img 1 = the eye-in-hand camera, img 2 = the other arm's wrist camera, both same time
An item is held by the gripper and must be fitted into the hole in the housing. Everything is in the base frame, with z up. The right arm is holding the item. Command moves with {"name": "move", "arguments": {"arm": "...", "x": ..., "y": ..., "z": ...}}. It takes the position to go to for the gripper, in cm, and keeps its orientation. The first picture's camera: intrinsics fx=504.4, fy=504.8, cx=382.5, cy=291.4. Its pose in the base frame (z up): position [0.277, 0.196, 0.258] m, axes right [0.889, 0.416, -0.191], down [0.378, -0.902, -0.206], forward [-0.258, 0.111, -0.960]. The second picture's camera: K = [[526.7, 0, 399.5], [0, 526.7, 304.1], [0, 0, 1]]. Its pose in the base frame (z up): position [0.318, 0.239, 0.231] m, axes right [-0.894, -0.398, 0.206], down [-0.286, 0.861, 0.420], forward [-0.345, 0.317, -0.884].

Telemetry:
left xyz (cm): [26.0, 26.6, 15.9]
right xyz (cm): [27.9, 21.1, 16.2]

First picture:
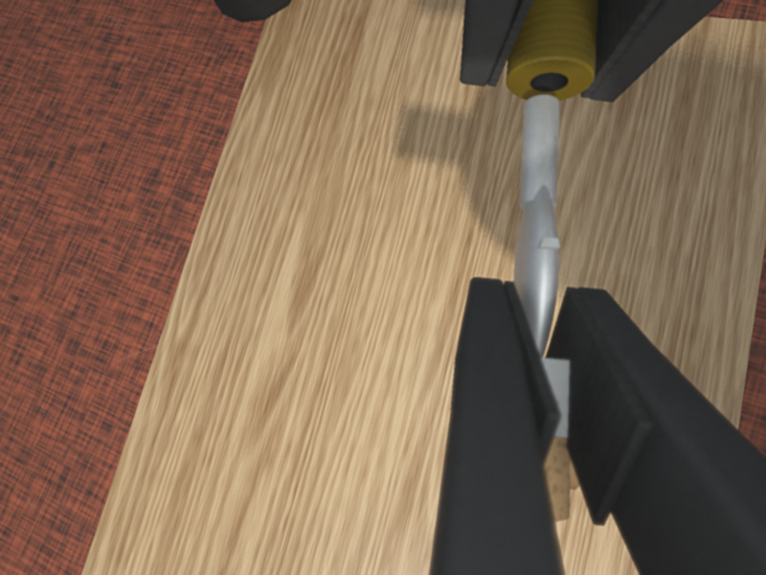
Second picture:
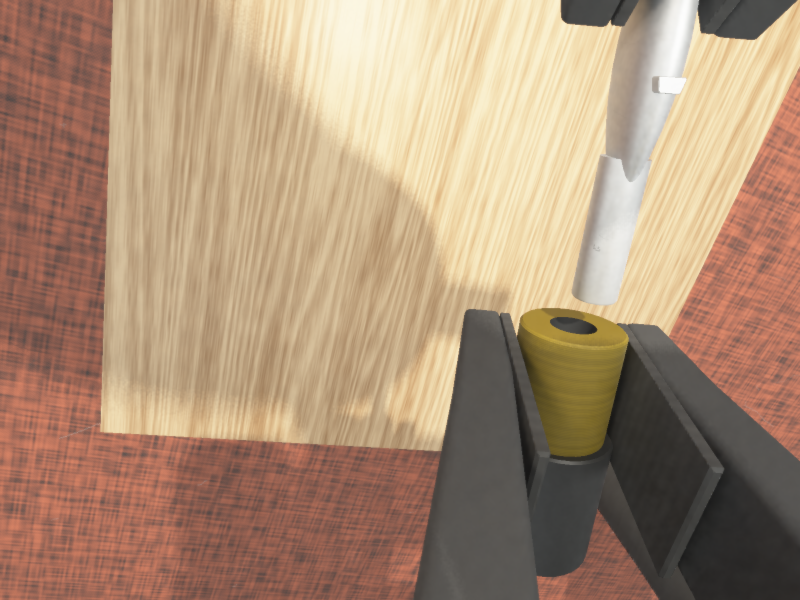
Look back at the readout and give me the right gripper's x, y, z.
[27.9, 21.1, 16.2]
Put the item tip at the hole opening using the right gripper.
{"name": "move", "arguments": {"arm": "right", "x": 27.8, "y": 21.7, "z": 16.1}}
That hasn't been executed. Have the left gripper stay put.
{"name": "move", "arguments": {"arm": "left", "x": 26.0, "y": 26.6, "z": 15.9}}
